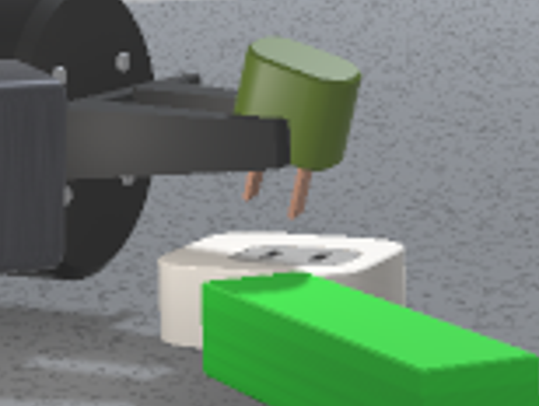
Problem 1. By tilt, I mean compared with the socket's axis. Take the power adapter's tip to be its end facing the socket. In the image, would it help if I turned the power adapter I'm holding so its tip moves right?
Yes
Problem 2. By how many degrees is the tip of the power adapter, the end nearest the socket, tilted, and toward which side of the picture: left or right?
13° to the left
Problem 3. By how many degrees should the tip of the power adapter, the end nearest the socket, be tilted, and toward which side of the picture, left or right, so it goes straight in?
13° to the right
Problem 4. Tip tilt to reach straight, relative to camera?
15° toward the camera.
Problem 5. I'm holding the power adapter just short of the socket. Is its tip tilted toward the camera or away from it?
Away from the camera.
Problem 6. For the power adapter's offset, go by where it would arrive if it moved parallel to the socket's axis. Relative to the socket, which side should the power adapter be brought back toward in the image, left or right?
Right
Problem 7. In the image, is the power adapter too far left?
Yes
